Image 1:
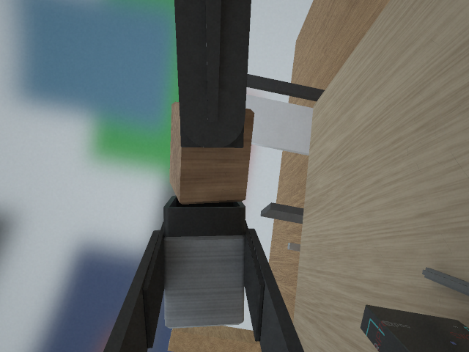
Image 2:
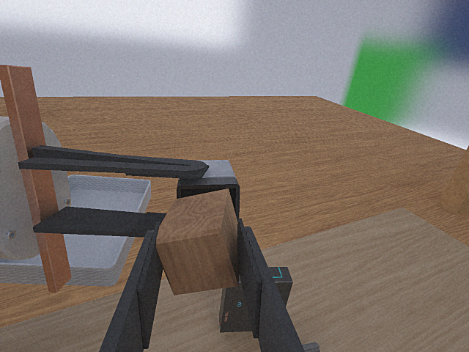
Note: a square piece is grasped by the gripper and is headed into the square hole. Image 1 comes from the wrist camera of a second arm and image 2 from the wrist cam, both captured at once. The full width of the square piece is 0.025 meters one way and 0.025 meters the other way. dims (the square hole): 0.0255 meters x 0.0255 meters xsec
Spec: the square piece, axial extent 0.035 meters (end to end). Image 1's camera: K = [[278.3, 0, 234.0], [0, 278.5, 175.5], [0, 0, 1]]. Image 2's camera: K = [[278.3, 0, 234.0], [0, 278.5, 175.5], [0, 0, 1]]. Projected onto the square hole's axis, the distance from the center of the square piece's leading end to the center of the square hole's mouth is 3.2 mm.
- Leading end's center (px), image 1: (205, 192)
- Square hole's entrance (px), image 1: (205, 200)
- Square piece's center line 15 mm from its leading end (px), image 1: (207, 156)
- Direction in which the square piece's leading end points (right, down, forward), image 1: [-0.09, 0.96, 0.26]
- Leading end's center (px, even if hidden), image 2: (209, 216)
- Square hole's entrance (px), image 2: (208, 213)
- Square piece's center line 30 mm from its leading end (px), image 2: (197, 257)
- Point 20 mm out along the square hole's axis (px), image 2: (210, 235)
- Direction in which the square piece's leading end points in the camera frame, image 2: [0.06, -0.36, 0.93]
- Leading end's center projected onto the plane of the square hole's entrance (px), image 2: (209, 213)
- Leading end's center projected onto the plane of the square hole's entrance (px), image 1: (205, 200)
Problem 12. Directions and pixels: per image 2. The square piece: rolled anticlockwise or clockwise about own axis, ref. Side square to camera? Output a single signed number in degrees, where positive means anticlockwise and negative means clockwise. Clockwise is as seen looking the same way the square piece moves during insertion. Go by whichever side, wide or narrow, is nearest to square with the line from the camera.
29
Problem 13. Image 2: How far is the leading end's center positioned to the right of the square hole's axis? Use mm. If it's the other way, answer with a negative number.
0.1
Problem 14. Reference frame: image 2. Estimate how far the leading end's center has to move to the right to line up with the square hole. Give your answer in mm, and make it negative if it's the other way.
-0.1
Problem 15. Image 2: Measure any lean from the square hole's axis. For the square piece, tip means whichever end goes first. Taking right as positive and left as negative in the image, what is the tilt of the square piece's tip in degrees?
11°
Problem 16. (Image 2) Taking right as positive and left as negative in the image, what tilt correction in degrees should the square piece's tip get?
-11°
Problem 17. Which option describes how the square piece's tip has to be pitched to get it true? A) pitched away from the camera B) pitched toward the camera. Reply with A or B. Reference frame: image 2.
A
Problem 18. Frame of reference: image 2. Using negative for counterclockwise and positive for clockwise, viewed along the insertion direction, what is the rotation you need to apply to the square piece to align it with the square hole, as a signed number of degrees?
+15°
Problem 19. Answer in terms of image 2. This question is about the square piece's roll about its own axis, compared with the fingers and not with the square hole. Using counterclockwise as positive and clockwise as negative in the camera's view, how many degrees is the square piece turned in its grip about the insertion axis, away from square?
+15°
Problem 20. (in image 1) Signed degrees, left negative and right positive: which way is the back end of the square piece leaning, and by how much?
+3°
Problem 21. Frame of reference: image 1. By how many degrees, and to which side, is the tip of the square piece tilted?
3° to the left
